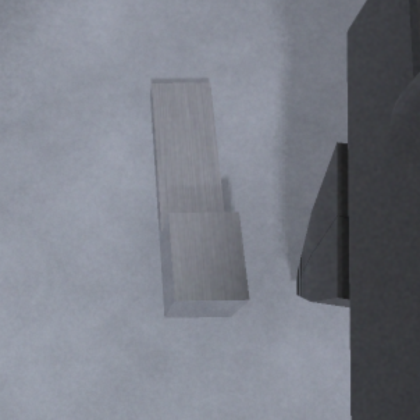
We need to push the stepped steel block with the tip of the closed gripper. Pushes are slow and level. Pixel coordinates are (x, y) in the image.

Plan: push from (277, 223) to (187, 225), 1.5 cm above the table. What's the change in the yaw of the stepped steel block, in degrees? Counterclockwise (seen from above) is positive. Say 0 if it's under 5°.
-20
